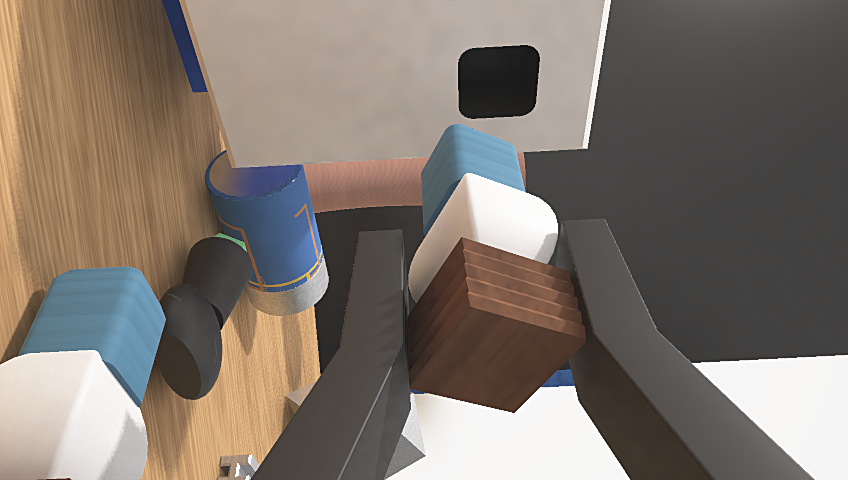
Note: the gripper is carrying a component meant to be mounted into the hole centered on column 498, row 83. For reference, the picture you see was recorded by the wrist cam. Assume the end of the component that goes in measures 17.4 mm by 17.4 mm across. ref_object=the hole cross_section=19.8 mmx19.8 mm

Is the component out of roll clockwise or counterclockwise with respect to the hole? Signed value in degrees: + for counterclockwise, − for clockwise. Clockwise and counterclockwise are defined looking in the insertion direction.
-27
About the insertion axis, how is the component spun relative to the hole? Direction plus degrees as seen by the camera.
CW 27°
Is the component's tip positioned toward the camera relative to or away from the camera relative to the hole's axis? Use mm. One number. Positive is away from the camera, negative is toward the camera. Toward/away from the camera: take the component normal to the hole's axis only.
3.8
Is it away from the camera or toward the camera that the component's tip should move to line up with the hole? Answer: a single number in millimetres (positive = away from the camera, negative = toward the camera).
-3.8
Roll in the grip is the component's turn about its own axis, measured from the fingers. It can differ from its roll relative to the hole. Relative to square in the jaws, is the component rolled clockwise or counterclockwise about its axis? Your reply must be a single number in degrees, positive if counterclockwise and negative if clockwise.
-27
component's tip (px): [466, 157]
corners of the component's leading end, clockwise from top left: [452, 120], [511, 143], [480, 190], [423, 170]
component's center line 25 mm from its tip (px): [476, 231]
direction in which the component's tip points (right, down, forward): [-0.03, -0.69, 0.72]
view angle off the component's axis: 37 deg
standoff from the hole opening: 22.4 mm
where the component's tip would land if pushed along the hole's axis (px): [459, 104]
